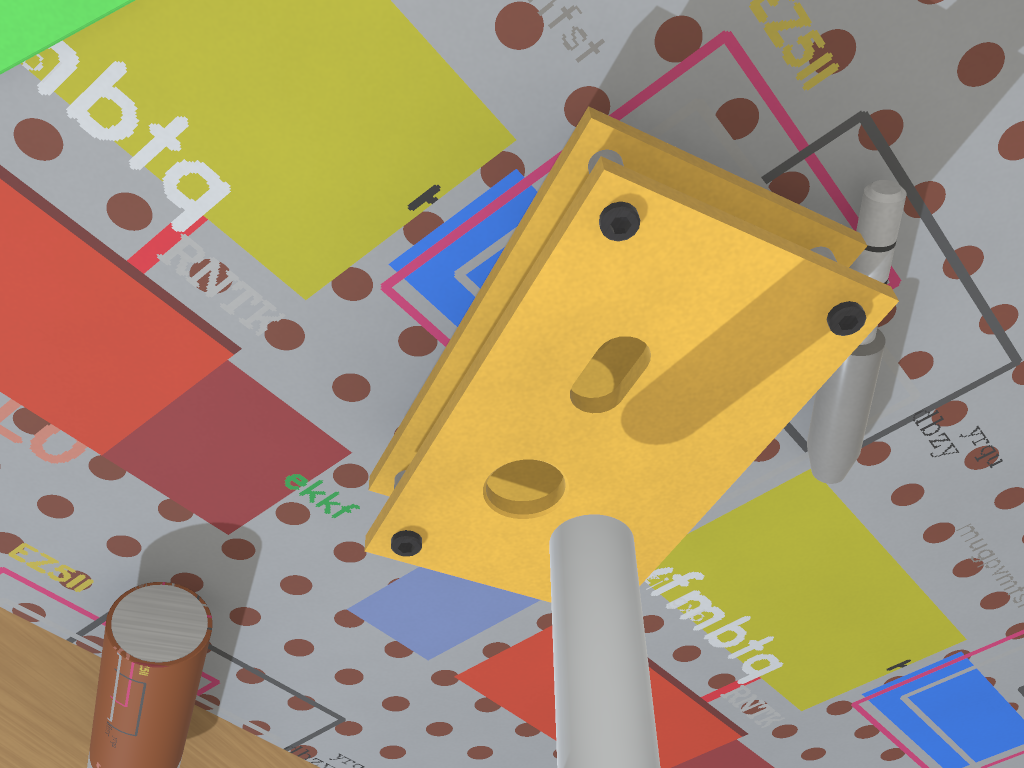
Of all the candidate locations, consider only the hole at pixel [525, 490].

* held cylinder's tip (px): (591, 542)
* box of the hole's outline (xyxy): [486, 461, 565, 516]
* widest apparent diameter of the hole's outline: 80 px
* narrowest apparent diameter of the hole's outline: 54 px
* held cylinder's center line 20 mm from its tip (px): (600, 654)
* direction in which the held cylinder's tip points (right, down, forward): [0.00, -0.66, 0.75]
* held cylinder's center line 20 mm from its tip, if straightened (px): (608, 654)
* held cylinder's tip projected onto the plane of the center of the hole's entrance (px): (581, 475)
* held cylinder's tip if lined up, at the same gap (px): (532, 557)
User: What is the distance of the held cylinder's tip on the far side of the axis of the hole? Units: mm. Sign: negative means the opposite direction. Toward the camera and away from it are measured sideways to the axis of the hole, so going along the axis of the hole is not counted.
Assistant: -1.9
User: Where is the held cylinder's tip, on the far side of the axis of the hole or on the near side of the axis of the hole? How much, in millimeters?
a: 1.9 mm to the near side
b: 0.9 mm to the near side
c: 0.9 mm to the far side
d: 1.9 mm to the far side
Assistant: a
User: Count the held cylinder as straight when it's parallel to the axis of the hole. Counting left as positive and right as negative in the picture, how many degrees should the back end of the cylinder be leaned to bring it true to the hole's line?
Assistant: -3.2°
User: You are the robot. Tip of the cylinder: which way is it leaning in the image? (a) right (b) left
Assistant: a
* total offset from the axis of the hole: 9.5 mm
